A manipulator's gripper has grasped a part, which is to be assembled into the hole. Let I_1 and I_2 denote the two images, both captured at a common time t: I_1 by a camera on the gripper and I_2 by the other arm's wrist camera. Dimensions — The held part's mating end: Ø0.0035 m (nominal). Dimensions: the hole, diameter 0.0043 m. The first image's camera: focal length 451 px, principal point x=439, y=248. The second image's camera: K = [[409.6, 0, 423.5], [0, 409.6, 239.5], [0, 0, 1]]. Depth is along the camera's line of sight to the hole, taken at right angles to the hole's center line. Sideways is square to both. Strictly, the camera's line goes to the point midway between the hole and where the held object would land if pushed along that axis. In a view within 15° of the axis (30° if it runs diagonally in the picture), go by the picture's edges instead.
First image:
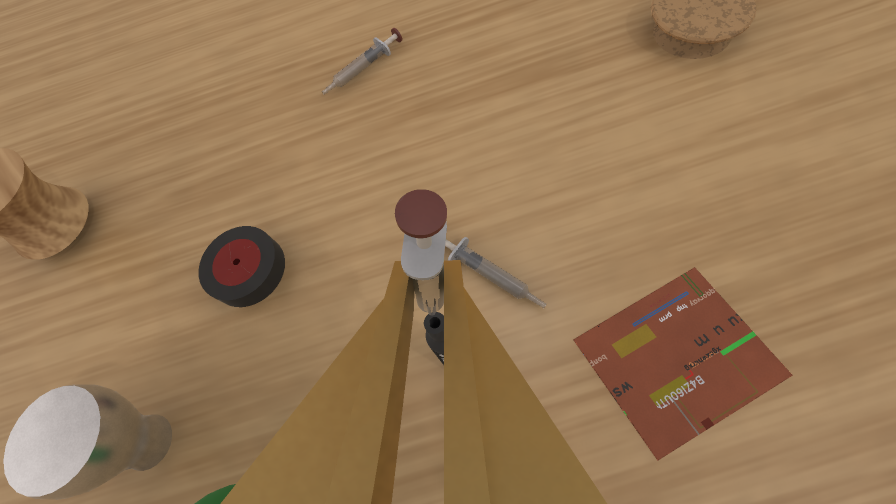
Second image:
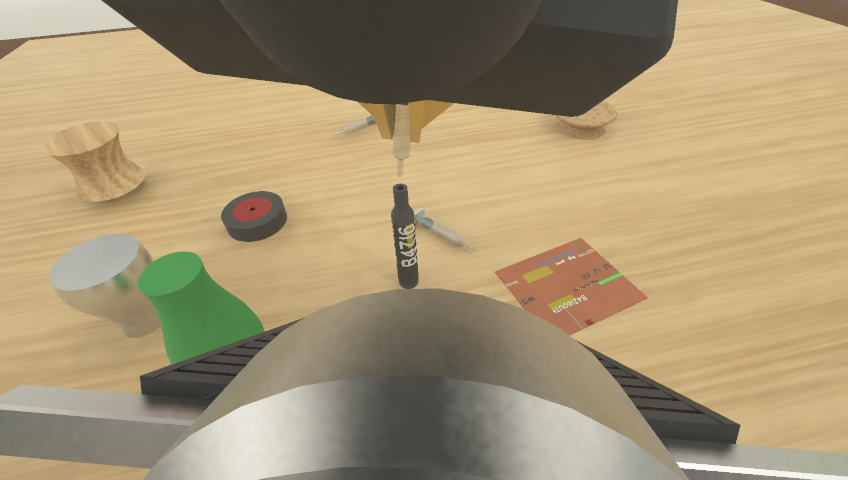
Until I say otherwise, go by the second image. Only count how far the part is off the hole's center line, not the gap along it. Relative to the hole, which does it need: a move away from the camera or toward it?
toward

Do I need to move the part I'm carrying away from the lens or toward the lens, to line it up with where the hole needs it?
I need to move it toward the lens.

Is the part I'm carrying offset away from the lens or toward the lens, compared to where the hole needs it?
It's offset away from the lens.

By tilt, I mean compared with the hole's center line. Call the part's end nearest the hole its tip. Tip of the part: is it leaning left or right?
Left.
